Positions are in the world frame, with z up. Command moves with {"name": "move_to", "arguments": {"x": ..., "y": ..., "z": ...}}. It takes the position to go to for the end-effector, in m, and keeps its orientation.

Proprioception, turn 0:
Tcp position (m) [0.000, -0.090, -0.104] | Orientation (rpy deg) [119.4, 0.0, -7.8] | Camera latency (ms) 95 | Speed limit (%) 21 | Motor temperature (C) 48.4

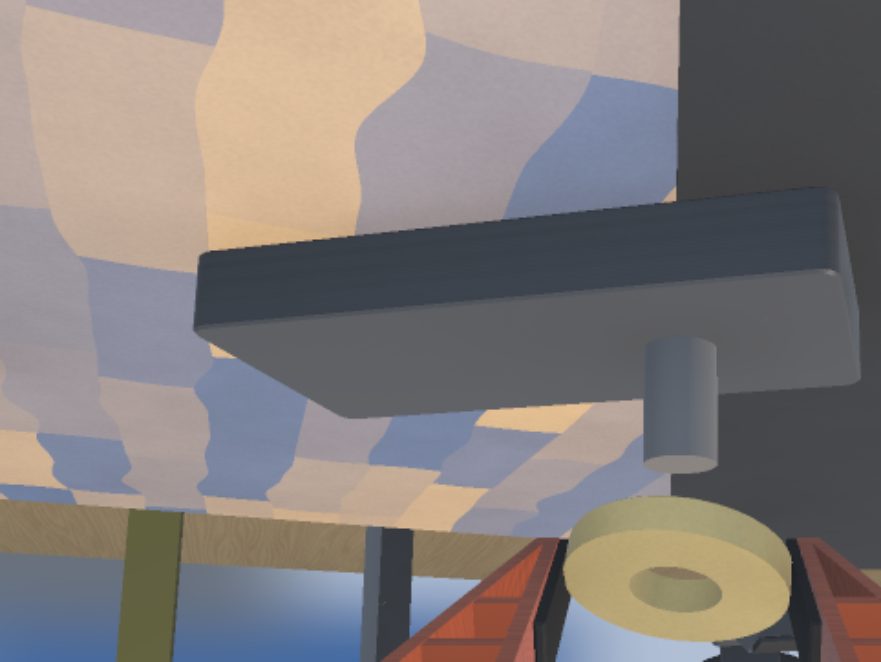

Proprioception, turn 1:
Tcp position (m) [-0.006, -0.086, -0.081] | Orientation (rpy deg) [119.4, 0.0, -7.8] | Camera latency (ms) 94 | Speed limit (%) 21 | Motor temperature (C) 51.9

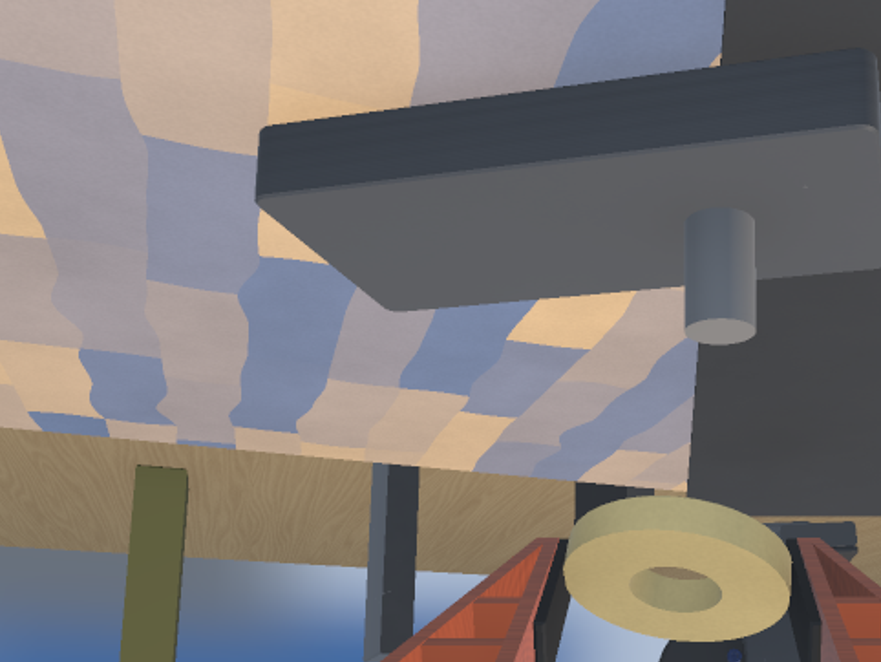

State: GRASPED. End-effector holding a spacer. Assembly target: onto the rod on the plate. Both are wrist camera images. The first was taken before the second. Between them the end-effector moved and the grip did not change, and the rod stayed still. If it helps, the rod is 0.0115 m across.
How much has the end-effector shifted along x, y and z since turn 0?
[-0.006, 0.004, 0.023]
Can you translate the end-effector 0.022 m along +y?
{"name": "move_to", "arguments": {"x": -0.006, "y": -0.064, "z": -0.081}}
